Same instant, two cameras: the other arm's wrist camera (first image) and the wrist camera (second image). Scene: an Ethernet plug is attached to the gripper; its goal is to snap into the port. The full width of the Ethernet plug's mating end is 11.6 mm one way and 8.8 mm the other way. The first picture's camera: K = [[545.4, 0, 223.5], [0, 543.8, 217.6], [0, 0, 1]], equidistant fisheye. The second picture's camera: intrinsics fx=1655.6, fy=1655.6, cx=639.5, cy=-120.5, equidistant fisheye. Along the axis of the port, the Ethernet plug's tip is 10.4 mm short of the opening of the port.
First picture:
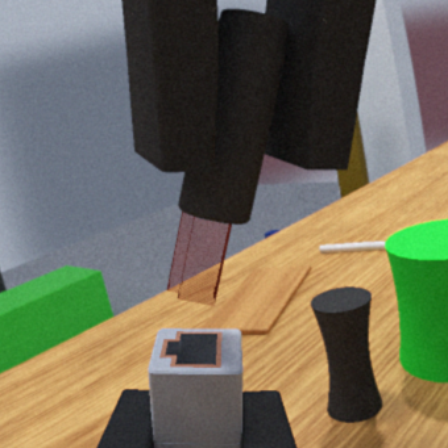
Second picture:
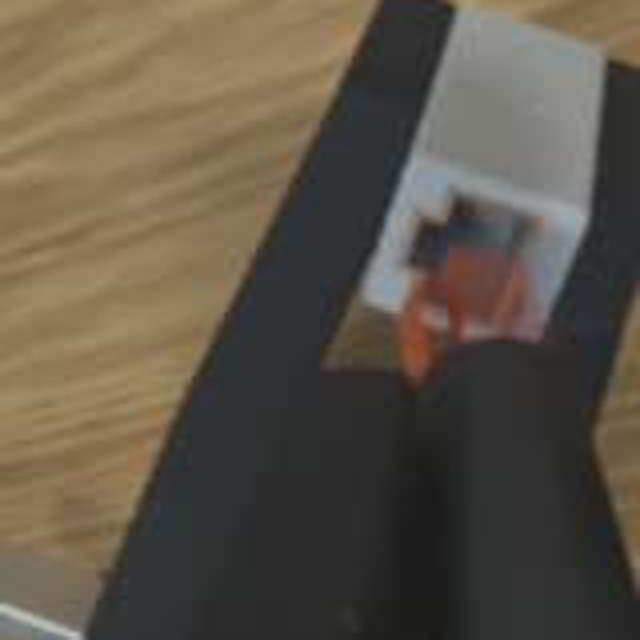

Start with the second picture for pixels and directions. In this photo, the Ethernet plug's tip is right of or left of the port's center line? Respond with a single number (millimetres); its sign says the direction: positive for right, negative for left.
0.4
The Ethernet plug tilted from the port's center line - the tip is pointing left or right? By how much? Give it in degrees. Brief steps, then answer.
Tip at [468, 307]
30 mm back along its center line: [516, 535]
If it were straight, that would be at [418, 543]
The difference has a component of 93.9 px right
At about 14.39 px/mm, that's 93.9 / 14.39 = 6.5 mm
Its rear end leans asin(6.5 / 30) = 13° that way, so its tip points left
Answer: left, 13°
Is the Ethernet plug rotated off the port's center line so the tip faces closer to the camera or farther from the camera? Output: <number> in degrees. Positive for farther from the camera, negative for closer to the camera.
4
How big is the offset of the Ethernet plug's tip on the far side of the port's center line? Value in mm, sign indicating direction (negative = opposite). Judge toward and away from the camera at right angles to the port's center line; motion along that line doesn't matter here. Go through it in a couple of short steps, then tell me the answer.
The second picture: tip at [468, 307], port at [473, 261]
The first picture: tip at [197, 293], port at [197, 348]
Let g be the gap along the axis, d the offset away from the second picture's camera, and s the offset to the right in the second picture
s ≈ 0.4 mm
In the second picture it looks 3.9 mm out along the axis: 0.55 g + 0.84 d = 3.9
In the first picture it looks 10.2 mm out along the axis: 0.88 g - 0.48 d + 0.03 s = 10.2
Solving: g = 10.4 mm, d = -2.2 mm
Answer: -2.2
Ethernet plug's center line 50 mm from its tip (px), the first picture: [254, 21]
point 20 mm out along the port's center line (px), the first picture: [194, 247]
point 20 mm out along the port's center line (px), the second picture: [444, 393]
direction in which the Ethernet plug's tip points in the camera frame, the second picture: [-0.20, -0.31, 0.93]
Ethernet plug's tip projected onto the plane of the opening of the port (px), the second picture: [481, 242]
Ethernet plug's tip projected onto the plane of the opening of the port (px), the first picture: [198, 343]
